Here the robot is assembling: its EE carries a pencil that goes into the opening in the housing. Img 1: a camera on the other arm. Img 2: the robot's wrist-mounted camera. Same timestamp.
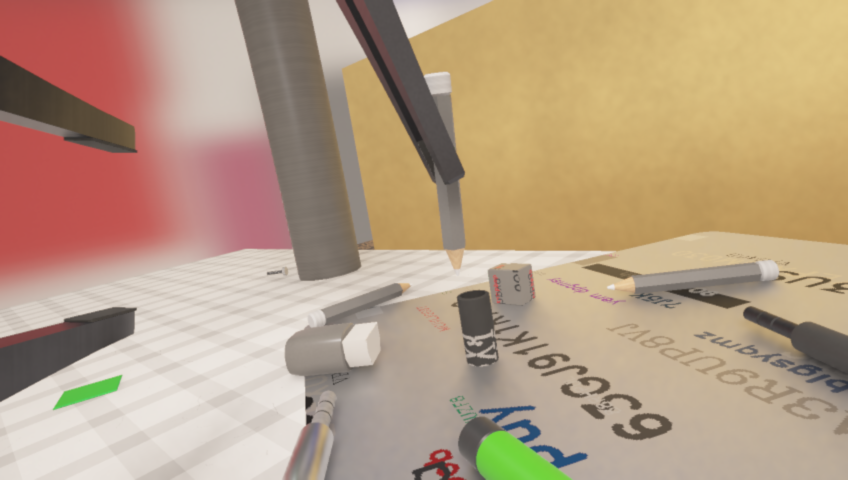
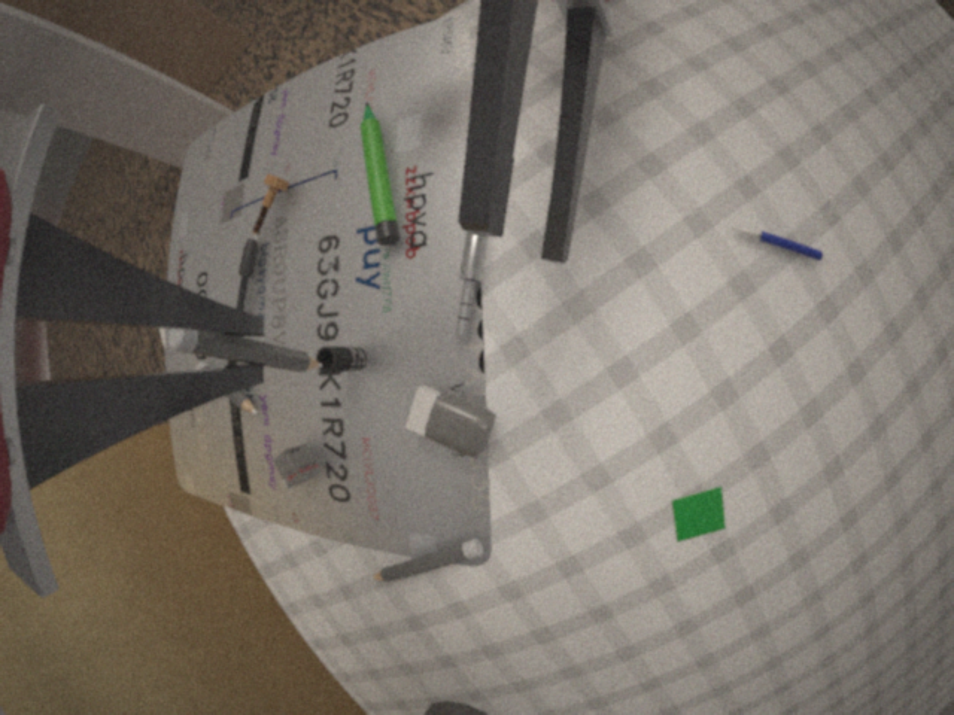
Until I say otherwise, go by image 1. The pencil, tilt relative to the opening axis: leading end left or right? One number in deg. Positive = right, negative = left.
-3
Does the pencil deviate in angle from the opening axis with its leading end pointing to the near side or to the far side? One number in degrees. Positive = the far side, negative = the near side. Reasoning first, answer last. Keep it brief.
If it were straight, the pencil would be seen about 77° from end-on
It's seen about 68° from end-on
Its back end leans 77 - 68 = 9° to the near side, so its leading end points to the far side
Answer: 9
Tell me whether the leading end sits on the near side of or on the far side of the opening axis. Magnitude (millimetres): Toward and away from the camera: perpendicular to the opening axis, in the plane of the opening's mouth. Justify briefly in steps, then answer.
Image 1: leading end at [457, 275], opening at [472, 294]
Image 2: leading end at [320, 365], opening at [325, 359]
Let g be the gap along the axis, d the offset away from image 1's camera, and s the offset to the right in image 1
s ≈ -5.3 mm
In image 1 it looks 9.3 mm out along the axis: 0.96 g + 0.28 d = 9.3
In image 2 it looks 3.1 mm across the axis (down is positive): 0.96 d - 0.29 s = 3.1
Solving: g = 9.2 mm, d = 1.6 mm
Answer: 1.6 mm to the far side
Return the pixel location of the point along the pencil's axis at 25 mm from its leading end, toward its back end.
[452, 221]
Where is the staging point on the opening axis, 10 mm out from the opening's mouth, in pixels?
[469, 272]
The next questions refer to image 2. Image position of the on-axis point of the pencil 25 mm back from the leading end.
[287, 359]
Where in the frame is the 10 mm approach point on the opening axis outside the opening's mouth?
[313, 359]
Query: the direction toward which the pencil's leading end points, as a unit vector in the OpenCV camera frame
[0.30, 0.14, 0.94]
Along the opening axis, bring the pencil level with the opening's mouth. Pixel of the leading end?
[331, 365]
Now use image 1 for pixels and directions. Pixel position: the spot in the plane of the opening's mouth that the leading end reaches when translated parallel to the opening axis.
[460, 295]
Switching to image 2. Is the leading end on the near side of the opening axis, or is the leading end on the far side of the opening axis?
near side
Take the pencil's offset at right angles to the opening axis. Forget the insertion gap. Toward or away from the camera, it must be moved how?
Away from the camera
